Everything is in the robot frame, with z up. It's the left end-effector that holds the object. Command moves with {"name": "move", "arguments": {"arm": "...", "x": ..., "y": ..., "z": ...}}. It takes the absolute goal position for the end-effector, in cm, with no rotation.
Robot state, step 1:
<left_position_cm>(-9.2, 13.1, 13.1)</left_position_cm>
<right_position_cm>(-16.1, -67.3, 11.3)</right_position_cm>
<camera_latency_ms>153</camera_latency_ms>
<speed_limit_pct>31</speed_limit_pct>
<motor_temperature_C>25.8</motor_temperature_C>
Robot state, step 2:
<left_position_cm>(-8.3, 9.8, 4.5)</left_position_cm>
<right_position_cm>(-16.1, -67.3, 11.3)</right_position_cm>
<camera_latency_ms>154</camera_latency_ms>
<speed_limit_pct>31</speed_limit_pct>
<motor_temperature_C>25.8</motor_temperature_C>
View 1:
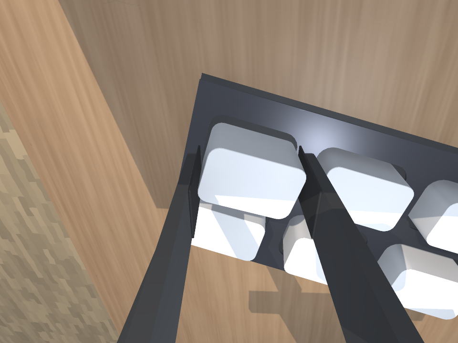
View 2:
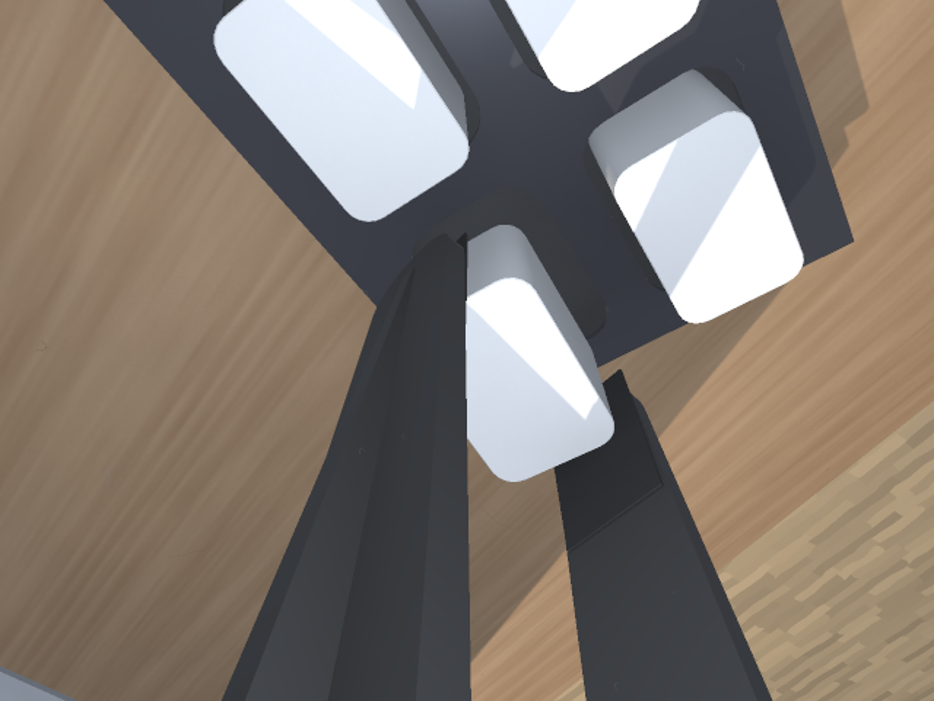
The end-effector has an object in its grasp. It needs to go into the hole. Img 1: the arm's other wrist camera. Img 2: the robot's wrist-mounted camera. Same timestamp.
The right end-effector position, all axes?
(-16.1, -67.3, 11.3)
